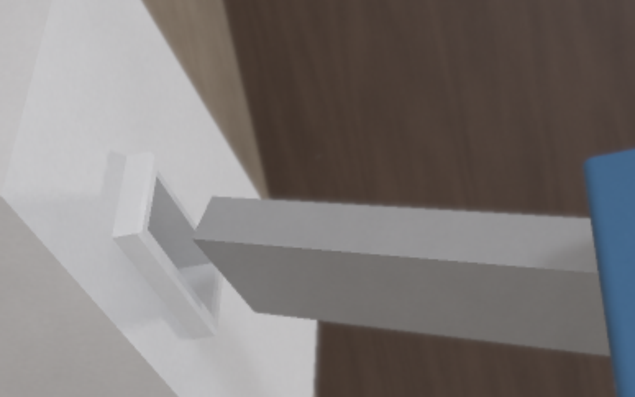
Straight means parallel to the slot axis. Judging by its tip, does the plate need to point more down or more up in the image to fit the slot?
down
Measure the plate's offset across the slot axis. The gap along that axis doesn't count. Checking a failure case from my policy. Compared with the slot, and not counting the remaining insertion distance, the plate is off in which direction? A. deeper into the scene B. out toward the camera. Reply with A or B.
A
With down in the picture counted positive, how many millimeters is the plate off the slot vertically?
2 mm
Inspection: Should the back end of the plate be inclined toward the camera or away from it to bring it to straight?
The back end should be inclined 16° away from the camera.
